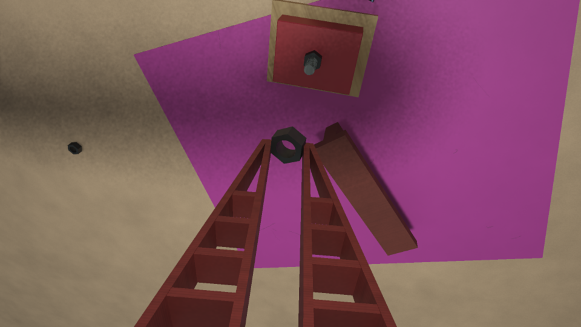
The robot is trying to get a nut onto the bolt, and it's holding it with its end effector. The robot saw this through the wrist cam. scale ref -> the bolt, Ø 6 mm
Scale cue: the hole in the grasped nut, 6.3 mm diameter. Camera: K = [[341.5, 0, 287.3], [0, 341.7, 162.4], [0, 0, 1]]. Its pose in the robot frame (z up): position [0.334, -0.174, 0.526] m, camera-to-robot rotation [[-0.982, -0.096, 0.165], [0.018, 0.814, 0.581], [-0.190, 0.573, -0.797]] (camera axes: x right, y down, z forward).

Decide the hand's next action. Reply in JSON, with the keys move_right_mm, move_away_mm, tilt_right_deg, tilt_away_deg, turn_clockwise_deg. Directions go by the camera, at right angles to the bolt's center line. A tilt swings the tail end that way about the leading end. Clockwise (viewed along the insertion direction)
{"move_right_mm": -3.1, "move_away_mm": 11.9, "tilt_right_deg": 8, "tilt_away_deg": -2, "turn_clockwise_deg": 0}
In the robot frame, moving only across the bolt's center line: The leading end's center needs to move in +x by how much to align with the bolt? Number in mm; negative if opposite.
7
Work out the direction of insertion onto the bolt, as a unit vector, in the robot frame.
[0.00, 0.00, -1.00]
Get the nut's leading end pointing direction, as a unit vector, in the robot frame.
[-0.14, 0.01, -0.99]
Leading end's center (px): [291, 141]
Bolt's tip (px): [309, 70]
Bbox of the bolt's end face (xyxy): [303, 65, 314, 75]
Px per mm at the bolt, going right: 1.8
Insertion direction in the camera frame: [0.19, -0.57, 0.80]
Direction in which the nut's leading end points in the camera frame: [0.33, -0.55, 0.77]
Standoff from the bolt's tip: 89 mm
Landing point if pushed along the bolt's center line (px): [322, 51]
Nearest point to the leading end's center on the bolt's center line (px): [271, 165]
